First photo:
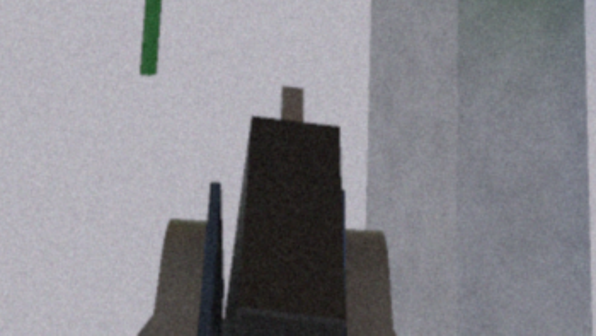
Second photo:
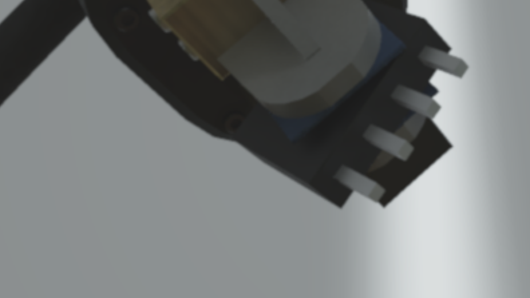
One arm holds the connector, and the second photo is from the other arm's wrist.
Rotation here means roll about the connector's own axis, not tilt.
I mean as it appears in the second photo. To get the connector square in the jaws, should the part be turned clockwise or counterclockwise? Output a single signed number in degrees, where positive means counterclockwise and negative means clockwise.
-5
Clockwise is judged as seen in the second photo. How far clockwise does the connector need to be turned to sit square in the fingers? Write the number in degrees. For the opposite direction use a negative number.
5
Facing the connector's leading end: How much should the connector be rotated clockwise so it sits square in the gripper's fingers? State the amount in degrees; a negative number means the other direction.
5
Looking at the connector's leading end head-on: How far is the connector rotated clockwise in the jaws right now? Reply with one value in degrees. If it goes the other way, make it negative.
-5
